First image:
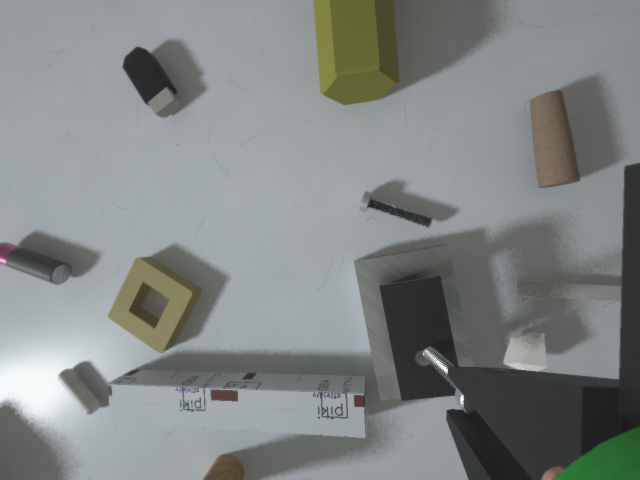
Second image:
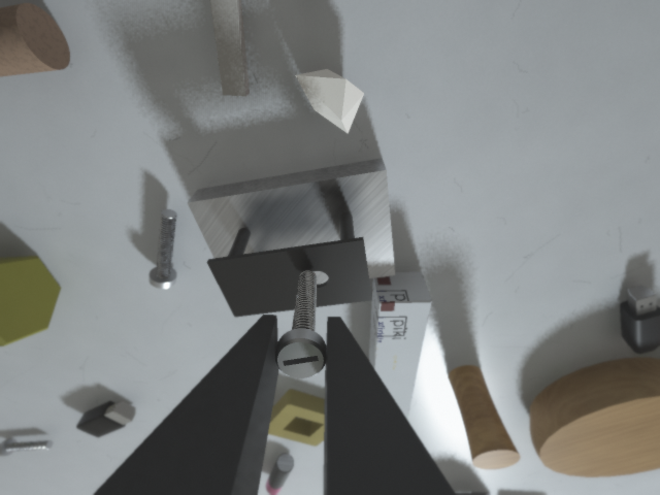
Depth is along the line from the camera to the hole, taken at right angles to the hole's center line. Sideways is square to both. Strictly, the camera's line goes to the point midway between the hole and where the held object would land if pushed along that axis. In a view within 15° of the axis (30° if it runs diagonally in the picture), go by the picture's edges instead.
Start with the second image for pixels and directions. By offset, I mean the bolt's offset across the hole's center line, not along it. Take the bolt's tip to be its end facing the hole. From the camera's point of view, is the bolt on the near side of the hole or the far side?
The near side.

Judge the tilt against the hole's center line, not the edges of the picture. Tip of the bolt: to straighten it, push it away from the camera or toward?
Toward

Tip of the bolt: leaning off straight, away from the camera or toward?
Away

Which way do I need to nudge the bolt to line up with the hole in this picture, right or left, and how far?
Right, 3.3 mm
